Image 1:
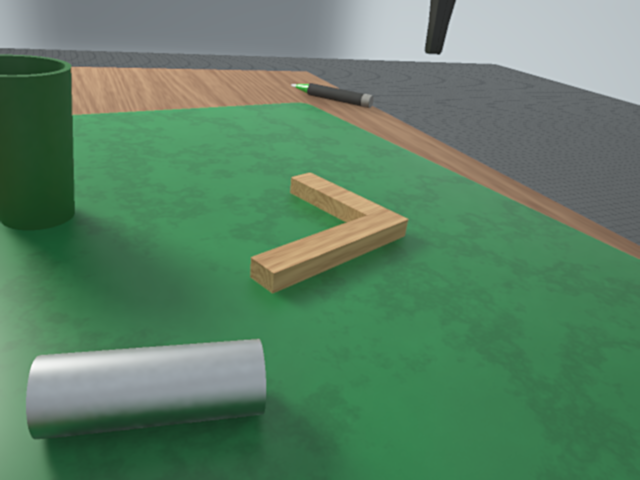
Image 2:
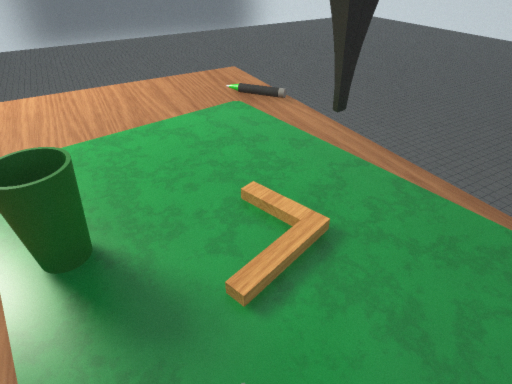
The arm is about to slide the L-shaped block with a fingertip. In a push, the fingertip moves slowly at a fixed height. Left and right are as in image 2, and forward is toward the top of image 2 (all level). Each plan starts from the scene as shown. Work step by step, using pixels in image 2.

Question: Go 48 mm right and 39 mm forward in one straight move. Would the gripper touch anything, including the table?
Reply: Path of the gripper's tip: (339, 110) to (382, 94)
Height above the table: 130 mm to 130 mm
Nothing is in the way.
Answer: No

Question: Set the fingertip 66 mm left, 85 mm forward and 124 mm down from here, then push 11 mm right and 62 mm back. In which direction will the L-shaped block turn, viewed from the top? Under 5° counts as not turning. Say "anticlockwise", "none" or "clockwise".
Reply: Center of mass: (279, 231)
Path: (259, 179) to (270, 209)
Looking along the push, its line passes 1 mm right of the center of mass.
The fingertip meets that side 52° from head-on, so it slides along it, and the force ends up right of the center of mass.
That turns it counterclockwise.
Answer: anticlockwise

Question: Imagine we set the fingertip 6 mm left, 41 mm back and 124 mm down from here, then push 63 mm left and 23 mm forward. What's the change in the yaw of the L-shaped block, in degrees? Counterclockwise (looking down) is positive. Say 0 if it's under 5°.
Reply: Center of mass: (279, 231)
Path: (324, 250) to (258, 235)
Looking along the push, its line passes 12 mm left of the center of mass.
Pushing on the left turns it clockwise.
Answer: -22
